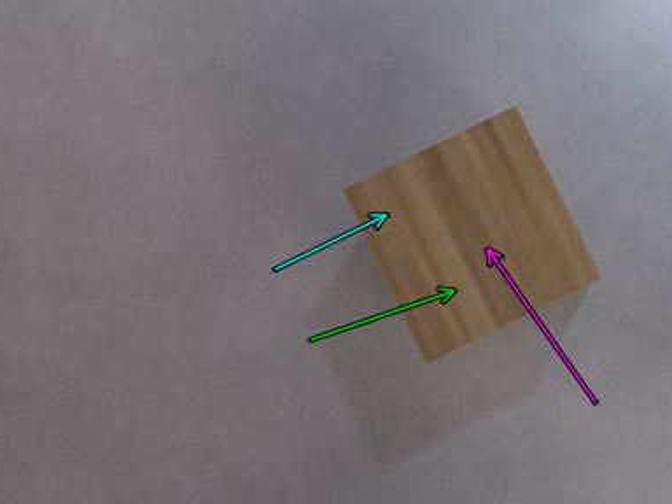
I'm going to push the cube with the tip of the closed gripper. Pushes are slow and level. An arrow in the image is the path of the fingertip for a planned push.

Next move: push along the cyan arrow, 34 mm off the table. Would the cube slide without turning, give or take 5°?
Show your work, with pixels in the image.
The push goes from (275, 269) to (386, 215).
In the image, it goes mostly right.
The center of mass is at (479, 239). Projected to the push's height, it's at (475, 236).
The push's line passes above the center of mass.
Pushing right, above the center of mass, turns it clockwise.
Answer: No
